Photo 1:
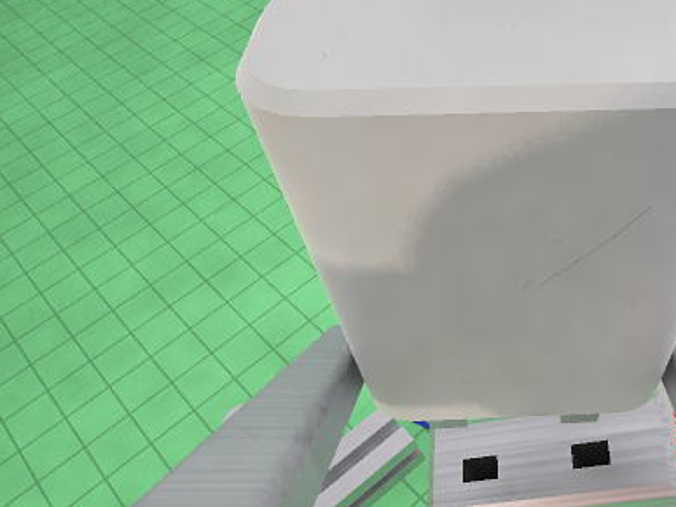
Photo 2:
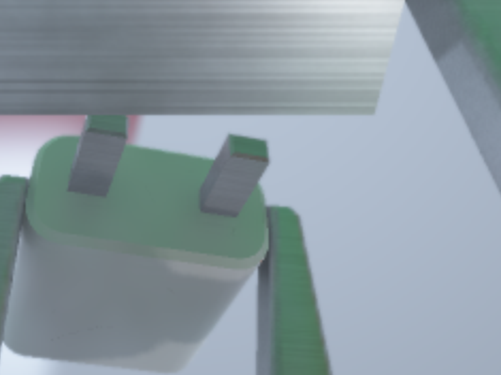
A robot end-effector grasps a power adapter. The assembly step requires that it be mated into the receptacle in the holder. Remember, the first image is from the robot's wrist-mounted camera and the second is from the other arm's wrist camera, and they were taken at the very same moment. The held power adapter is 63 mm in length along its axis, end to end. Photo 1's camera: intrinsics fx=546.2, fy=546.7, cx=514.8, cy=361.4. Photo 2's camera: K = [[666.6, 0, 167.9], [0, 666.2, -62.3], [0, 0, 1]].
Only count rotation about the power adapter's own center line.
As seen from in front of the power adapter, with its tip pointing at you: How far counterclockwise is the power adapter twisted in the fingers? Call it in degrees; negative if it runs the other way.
-3

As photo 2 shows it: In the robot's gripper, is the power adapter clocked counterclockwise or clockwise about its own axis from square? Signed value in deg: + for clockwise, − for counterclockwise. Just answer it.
+3
